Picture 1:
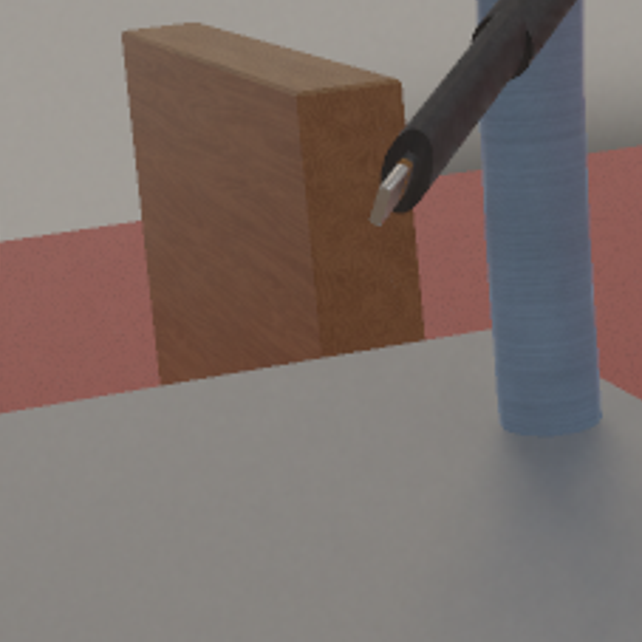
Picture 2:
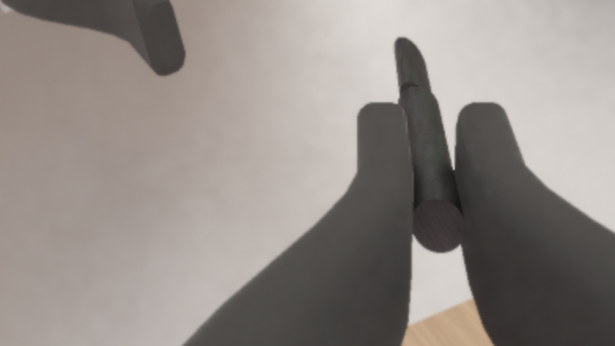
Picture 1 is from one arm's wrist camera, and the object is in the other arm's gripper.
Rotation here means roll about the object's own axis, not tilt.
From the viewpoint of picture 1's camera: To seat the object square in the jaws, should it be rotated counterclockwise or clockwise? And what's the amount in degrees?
Counterclockwise, 28°
